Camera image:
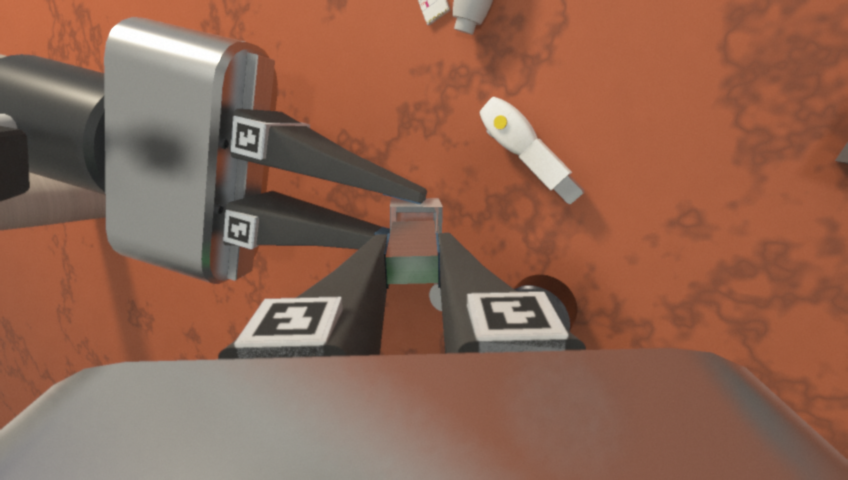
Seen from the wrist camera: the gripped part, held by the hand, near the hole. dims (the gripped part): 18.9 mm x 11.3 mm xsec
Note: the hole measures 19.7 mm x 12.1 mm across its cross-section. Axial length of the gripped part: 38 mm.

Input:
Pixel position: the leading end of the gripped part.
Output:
(413, 232)
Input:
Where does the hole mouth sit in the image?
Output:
(416, 224)
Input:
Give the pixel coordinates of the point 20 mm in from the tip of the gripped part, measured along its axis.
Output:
(413, 250)
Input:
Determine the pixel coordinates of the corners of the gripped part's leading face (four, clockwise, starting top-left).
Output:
(392, 221), (434, 220), (434, 243), (393, 244)
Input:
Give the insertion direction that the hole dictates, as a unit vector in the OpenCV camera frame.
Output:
[-0.06, -0.27, 0.96]
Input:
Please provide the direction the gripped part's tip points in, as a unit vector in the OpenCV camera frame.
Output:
[-0.01, -0.38, 0.92]
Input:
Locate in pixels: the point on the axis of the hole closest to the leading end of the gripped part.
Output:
(417, 232)
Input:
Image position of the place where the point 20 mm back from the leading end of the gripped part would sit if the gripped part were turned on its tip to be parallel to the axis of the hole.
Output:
(415, 245)
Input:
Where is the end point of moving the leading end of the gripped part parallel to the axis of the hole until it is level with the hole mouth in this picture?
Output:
(412, 224)
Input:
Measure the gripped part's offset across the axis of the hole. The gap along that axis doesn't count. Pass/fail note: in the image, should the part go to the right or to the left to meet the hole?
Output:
To the right
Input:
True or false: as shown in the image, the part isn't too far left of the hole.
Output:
False
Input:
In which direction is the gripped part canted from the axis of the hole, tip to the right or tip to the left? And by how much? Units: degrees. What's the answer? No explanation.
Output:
right, 3 deg
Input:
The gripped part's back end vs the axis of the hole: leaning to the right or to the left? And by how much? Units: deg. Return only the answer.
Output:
left, 3 deg
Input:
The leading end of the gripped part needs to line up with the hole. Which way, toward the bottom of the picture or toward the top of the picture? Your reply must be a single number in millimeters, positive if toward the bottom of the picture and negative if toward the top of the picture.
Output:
0
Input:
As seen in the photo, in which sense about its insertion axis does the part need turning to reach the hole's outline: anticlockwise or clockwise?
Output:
clockwise
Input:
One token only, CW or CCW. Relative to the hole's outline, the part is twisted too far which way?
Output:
CCW
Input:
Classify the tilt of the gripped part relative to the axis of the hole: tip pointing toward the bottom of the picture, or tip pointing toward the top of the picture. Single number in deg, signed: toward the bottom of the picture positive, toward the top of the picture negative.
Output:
-7
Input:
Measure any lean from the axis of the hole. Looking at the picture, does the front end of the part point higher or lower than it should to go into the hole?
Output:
higher
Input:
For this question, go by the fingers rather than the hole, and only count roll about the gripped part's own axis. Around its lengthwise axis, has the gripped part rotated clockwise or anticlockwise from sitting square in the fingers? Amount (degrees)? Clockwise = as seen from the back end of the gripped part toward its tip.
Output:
0 deg
